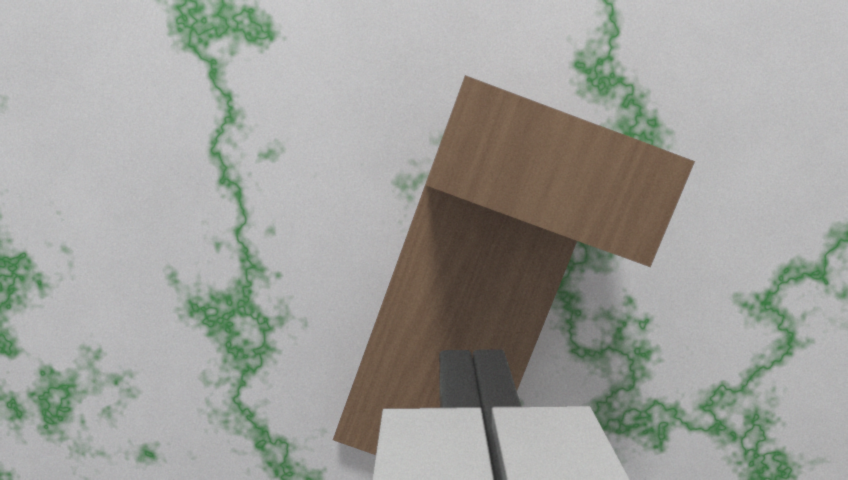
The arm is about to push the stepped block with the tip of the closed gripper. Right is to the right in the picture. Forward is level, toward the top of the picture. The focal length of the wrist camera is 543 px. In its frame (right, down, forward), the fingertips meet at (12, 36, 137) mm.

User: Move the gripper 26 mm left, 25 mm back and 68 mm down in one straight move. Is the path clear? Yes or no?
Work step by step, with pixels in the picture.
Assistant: Path of the gripper's tip: (471, 383) to (388, 377)
Height above the table: 61 mm to -7 mm
After 55 mm, a finger hits the stepped block at (400, 401).
Answer: No
